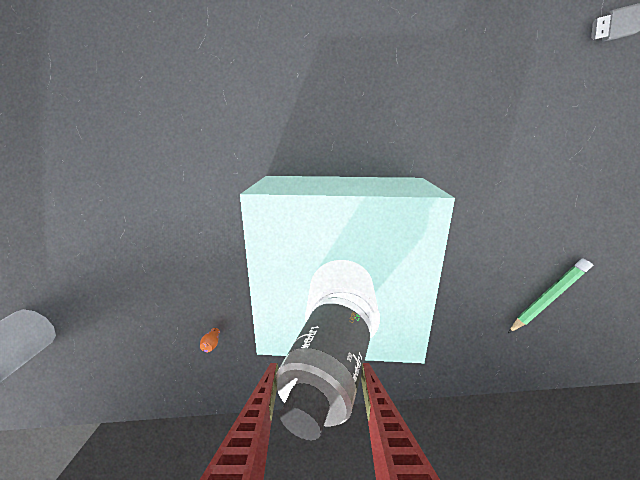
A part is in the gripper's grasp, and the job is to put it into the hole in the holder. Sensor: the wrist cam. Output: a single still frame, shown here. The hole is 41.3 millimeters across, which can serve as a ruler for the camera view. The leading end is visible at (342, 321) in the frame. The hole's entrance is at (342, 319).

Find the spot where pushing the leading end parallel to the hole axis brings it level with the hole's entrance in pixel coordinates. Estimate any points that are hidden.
(342, 314)
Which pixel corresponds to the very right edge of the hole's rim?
(372, 320)
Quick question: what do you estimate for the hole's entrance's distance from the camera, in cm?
19.6 cm
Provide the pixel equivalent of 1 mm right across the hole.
1.5
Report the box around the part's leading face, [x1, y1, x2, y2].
[316, 298, 369, 342]
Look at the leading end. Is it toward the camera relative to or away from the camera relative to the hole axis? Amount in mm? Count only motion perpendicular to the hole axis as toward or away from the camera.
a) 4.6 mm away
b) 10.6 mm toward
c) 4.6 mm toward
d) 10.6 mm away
c
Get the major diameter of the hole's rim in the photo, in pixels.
60 px
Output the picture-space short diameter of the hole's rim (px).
48 px
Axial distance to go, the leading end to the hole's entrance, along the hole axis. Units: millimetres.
6.6 mm
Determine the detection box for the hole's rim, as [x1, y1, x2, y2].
[312, 294, 372, 343]
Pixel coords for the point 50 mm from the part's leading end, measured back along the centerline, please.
(314, 388)
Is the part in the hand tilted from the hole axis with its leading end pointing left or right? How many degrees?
right, 17°
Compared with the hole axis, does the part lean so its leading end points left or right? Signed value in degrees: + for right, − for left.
+17
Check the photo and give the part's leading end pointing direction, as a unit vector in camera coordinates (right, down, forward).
[0.35, -0.36, 0.86]
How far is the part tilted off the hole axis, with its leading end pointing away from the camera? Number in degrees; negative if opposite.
-1
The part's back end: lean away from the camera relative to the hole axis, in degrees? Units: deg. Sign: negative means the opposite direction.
+1
